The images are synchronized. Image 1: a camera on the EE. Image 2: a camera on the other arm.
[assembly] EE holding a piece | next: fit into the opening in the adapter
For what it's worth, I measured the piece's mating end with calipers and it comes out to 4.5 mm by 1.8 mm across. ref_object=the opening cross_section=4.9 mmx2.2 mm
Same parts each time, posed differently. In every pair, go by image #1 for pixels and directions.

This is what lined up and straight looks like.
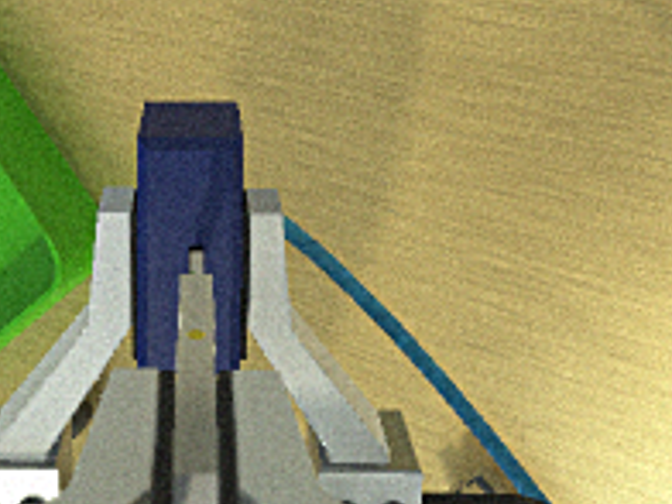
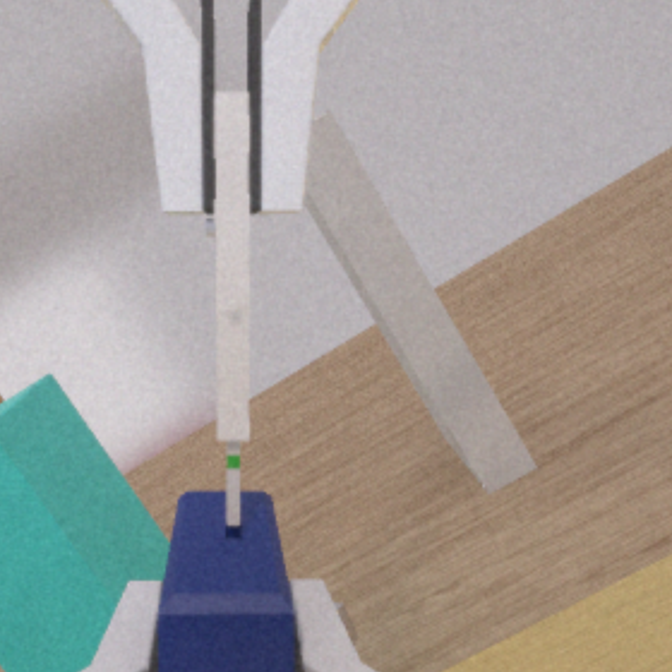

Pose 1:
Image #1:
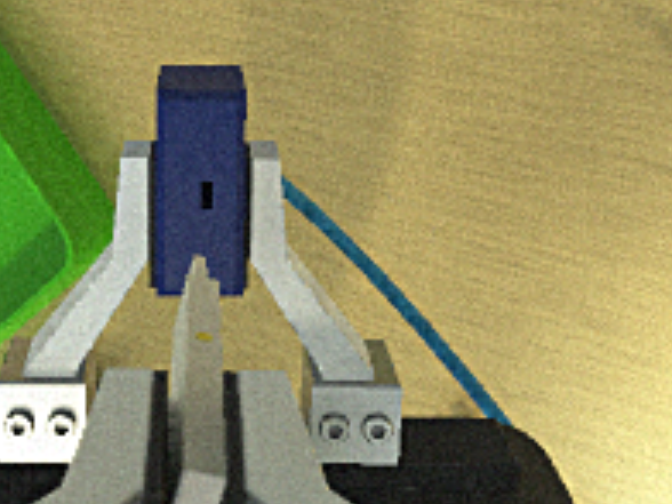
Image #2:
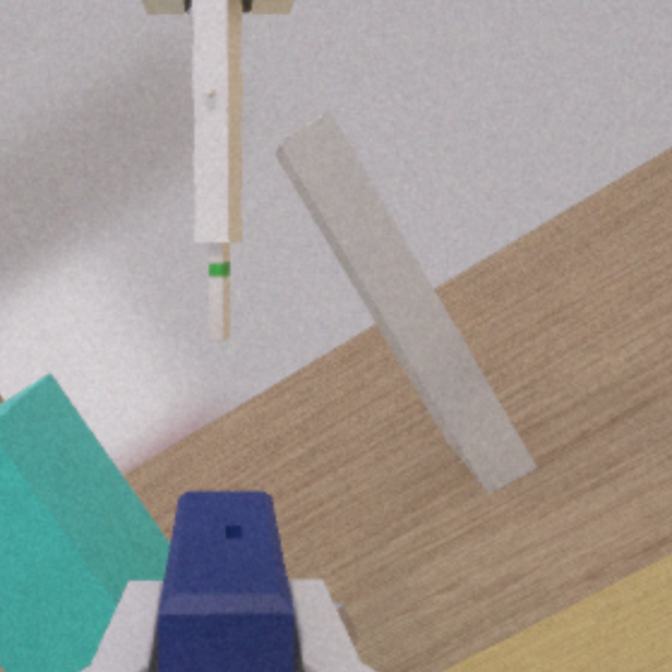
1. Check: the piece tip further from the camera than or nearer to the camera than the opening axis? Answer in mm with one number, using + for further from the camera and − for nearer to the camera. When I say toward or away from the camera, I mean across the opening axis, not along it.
+1.9
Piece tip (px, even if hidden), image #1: (196, 268)
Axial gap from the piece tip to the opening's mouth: 27.5 mm

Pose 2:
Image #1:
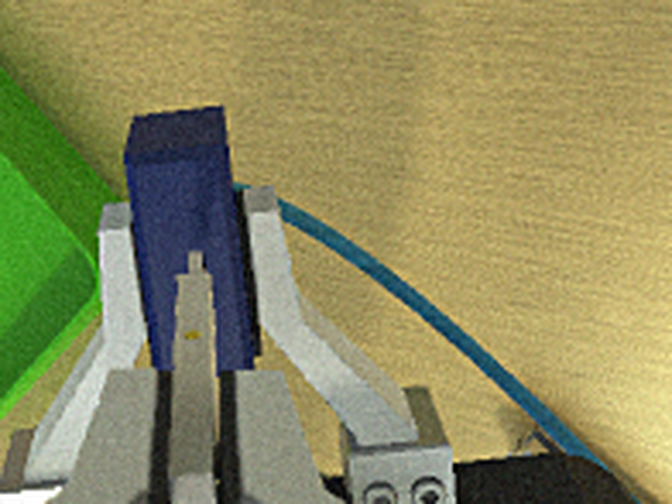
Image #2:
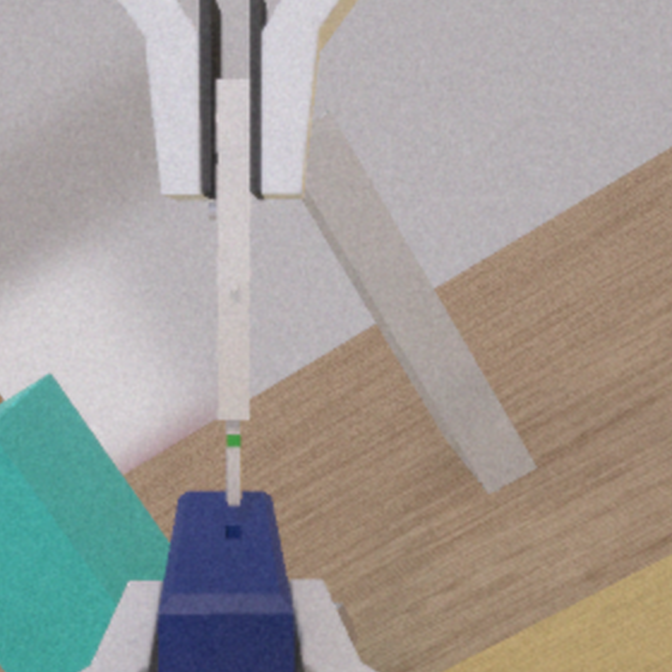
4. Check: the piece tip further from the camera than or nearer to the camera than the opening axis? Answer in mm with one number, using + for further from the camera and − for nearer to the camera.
-2.1
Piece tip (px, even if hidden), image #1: (196, 264)
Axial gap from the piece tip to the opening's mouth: 3.9 mm

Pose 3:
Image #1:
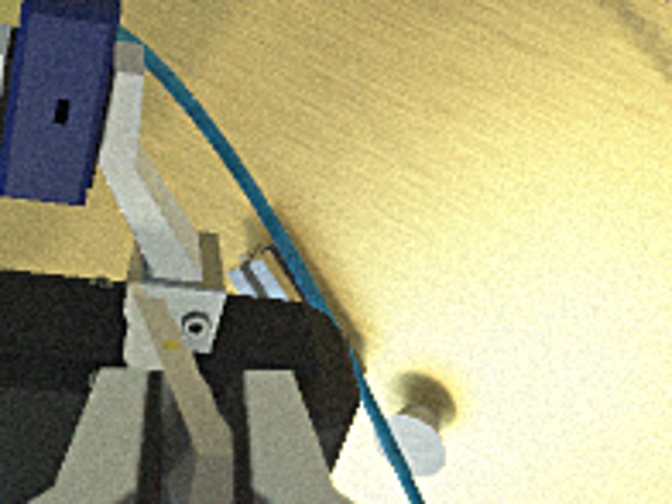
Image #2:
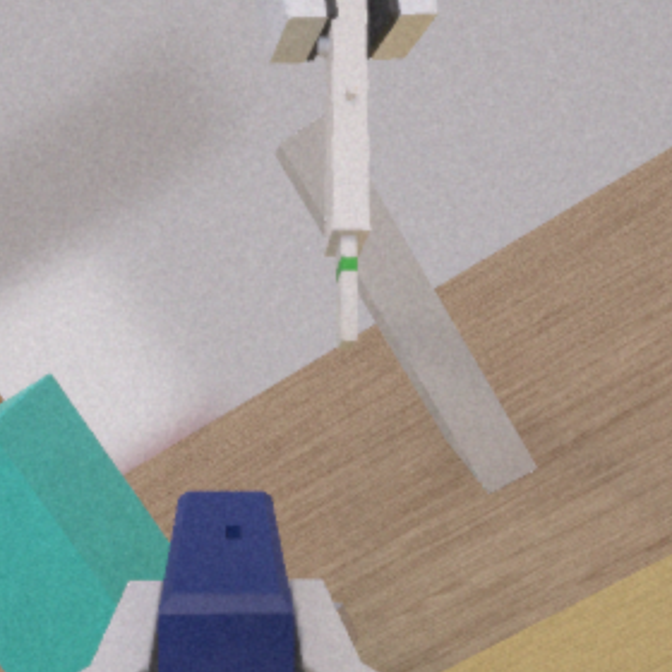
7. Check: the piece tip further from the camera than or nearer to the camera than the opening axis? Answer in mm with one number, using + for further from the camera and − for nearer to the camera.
+14.4
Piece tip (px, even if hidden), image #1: (132, 296)
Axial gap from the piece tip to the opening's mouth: 28.2 mm

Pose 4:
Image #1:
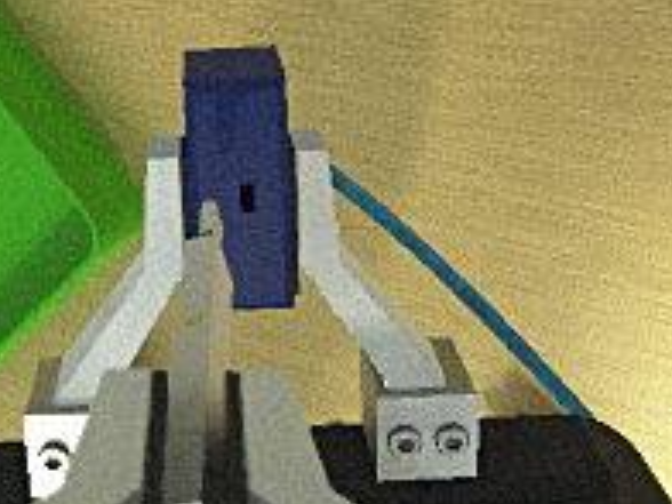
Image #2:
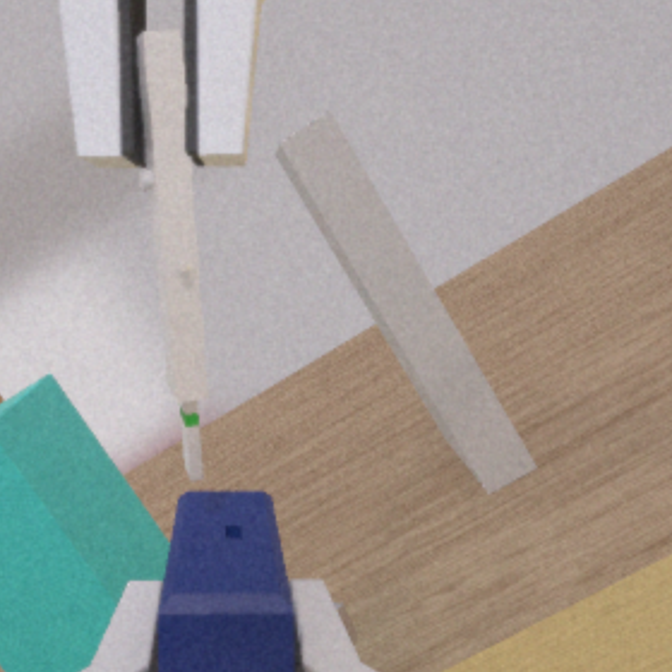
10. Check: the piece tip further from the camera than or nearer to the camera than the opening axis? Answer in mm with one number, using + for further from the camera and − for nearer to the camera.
-1.3
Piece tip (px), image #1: (212, 212)
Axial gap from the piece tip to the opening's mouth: 8.1 mm

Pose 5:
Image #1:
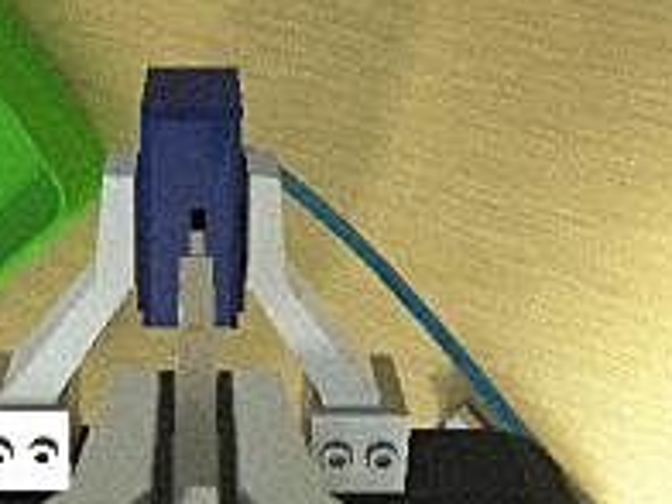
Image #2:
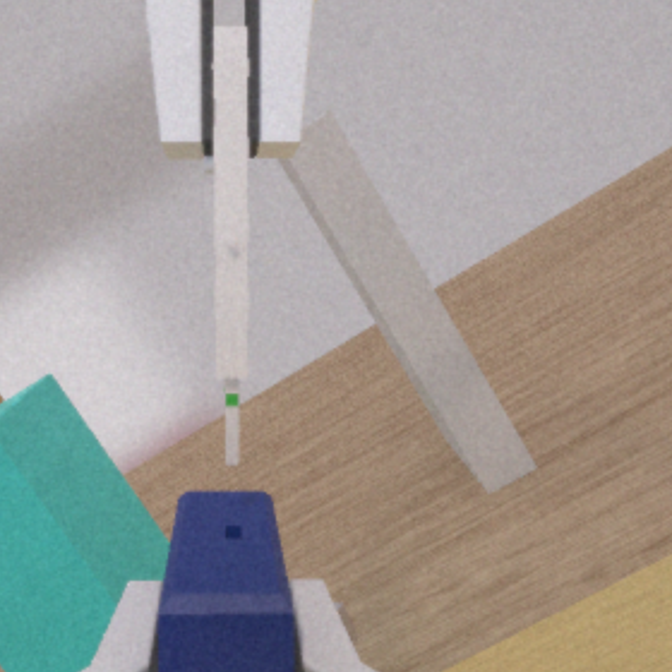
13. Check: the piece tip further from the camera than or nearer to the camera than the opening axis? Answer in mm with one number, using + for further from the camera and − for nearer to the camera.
-1.6
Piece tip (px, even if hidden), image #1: (197, 242)
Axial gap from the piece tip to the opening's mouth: 9.8 mm
